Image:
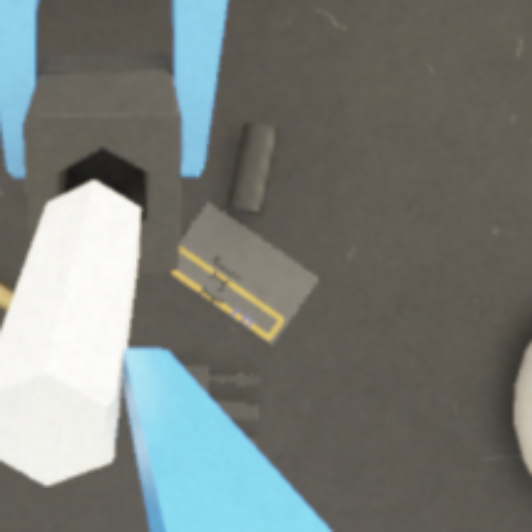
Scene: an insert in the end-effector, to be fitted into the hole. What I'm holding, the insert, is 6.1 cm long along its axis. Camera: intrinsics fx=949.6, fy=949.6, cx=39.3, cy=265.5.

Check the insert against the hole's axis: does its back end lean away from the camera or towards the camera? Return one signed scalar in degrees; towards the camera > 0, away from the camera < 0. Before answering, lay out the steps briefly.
If it were straight, the insert would be seen about 23° from end-on
It's seen about 25° from end-on
Its back end leans 25 - 23 = 2° away from the camera, so its tip points towards the camera
Answer: -2
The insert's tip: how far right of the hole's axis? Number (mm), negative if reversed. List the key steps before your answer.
Tip at (93, 228), hole at (102, 197)
Gap along the axis ≈ 14.8 mm
Pushed straight in, it lands at (95, 198)
Its miss has a component of 7.4 px left
Scale that way ≈ 5.19 px/mm
Offset = 7.4 / 5.19 = 1.4 mm
Answer: -1.4
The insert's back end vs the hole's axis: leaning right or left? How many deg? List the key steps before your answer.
Tip at (93, 228)
50 mm back along its center line: (57, 381)
If it were straight, that would be at (83, 378)
The difference has a component of 25.8 px left
At about 7.57 px/mm, that's 25.8 / 7.57 = 3.4 mm
Its back end leans asin(3.4 / 50) = 4° that way, so its tip points right
Answer: Left, 4°
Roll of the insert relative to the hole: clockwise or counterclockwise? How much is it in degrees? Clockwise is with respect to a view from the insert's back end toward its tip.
Clockwise, 2°
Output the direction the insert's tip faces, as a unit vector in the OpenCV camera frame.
[0.15, -0.44, 0.89]
